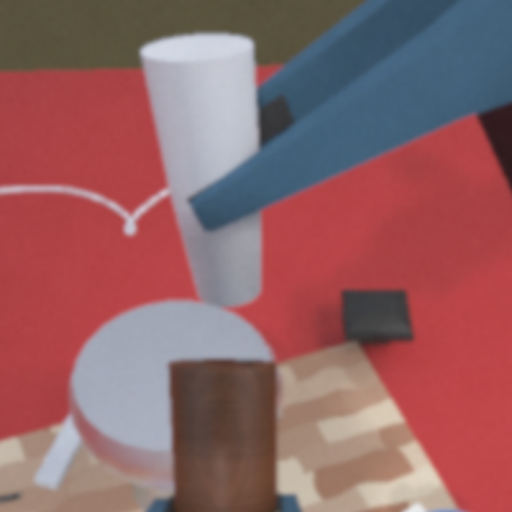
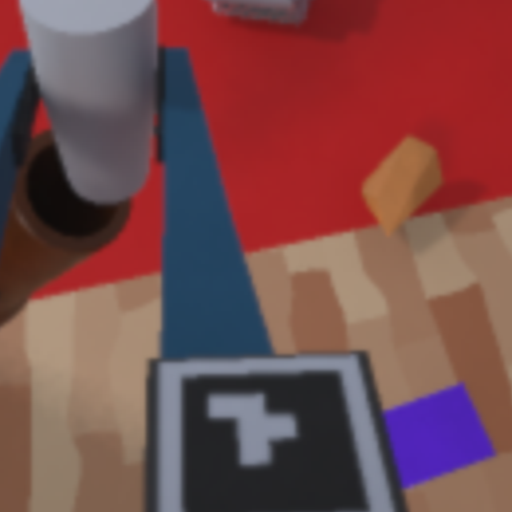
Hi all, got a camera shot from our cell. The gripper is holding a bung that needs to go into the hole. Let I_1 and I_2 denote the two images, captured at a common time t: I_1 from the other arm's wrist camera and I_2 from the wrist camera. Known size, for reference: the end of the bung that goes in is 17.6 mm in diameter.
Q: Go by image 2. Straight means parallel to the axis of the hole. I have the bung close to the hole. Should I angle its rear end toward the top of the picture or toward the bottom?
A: Bottom
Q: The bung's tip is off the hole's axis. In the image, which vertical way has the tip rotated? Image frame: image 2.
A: Down
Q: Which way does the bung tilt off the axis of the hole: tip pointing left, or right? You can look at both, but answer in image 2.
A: Right
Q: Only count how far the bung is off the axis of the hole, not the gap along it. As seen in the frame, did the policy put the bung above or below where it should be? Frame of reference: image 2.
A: Below
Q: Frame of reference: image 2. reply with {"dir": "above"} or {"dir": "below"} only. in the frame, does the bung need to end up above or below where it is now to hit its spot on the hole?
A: {"dir": "above"}
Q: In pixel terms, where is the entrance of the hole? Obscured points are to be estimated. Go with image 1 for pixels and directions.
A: (223, 362)
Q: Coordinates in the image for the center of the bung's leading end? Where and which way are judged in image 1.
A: (229, 290)
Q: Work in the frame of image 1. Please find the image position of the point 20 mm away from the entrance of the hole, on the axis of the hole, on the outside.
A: (221, 267)
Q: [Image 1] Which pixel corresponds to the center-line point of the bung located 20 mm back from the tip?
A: (216, 196)
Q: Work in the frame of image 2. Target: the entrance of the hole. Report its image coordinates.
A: (73, 187)
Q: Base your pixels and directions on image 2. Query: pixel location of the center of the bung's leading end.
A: (108, 168)
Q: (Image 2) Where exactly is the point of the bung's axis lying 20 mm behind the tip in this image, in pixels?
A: (100, 94)
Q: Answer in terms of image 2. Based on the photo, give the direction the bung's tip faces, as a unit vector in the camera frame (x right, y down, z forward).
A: [-0.03, 0.67, 0.74]
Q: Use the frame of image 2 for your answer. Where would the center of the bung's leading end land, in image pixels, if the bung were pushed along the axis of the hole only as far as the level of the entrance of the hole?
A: (73, 196)
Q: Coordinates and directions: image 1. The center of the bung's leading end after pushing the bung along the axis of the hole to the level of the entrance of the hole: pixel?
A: (230, 361)
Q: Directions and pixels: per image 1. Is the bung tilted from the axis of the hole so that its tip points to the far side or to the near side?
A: Far side
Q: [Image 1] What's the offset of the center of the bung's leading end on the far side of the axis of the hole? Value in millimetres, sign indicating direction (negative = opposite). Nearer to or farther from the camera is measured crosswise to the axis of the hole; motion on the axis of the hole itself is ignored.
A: 0.3
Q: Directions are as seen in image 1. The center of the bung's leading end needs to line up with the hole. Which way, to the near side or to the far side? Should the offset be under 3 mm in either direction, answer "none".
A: none
